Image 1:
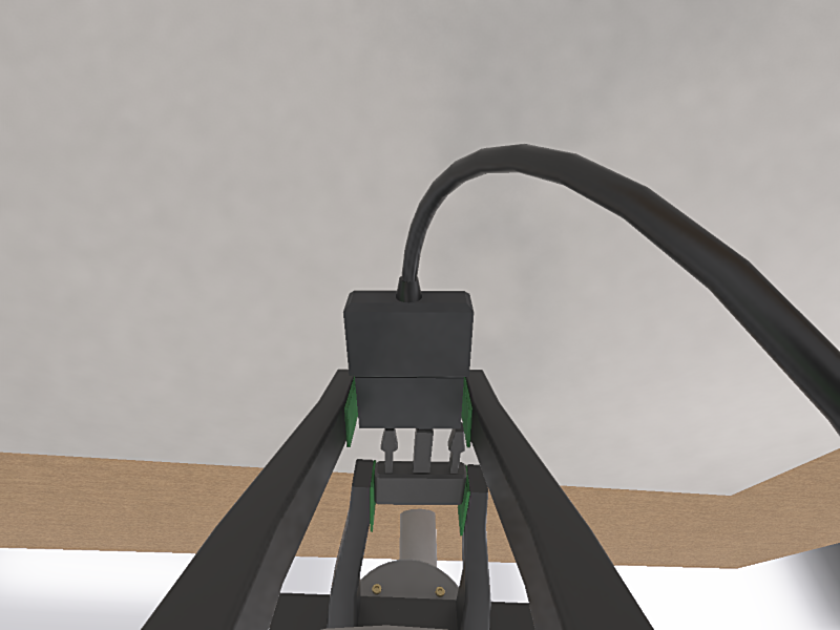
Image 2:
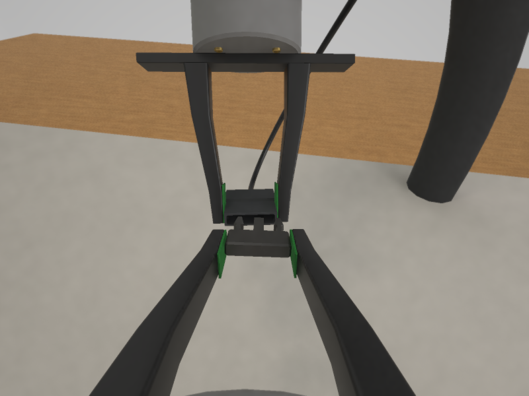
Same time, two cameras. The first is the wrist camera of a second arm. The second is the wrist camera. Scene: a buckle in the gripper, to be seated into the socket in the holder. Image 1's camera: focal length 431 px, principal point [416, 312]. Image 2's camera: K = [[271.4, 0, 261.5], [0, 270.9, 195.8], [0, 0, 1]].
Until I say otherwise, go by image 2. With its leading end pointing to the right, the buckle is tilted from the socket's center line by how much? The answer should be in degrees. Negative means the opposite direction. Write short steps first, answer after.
Leading end at [258, 220]
30 mm back along its center line: [258, 243]
If it were straight, that would be at [261, 243]
The difference has a component of 3.1 px to the left
At about 1.83 px/mm, that's 3.1 / 1.83 = 1.7 mm
Its tail end leans asin(1.7 / 30) = 3° that way, so its leading end points to the right
Final answer: 3
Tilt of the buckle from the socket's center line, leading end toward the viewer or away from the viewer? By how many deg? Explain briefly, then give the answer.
Leading end at [258, 220]
30 mm back along its center line: [258, 243]
If it were straight, that would be at [261, 243]
The difference has a component of 0.2 px toward the viewer
At about 1.62 px/mm, that's 0.2 / 1.62 = 0.1 mm
Its tail end leans asin(0.1 / 30) = 0° that way
Final answer: 0°
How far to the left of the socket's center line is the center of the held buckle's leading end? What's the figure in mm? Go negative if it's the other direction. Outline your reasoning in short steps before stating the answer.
Leading end at [258, 220], socket at [250, 219]
Gap along the axis ≈ 3.0 mm
Pushed straight in, it lands at [258, 219]
Its miss has a component of 7.8 px to the right
Scale that way ≈ 1.51 px/mm
Offset = 7.8 / 1.51 = 5.2 mm
Final answer: -5.2
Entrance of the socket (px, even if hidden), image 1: [410, 420]
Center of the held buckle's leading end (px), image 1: [424, 426]
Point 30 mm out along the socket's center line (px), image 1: [410, 478]
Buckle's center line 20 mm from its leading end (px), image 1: [421, 465]
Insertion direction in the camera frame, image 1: [0.00, -0.88, -0.48]
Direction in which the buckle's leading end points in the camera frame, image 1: [0.06, -0.88, -0.48]
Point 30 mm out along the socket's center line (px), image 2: [251, 241]
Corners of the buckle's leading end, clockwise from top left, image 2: [237, 216], [280, 218], [279, 225], [237, 223]
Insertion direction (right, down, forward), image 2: [-0.05, -0.32, 0.94]
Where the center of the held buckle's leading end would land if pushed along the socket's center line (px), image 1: [424, 420]
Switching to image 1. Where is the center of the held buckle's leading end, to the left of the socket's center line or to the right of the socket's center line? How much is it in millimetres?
5.2 mm right
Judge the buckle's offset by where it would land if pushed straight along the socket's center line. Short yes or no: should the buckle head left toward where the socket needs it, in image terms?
Yes
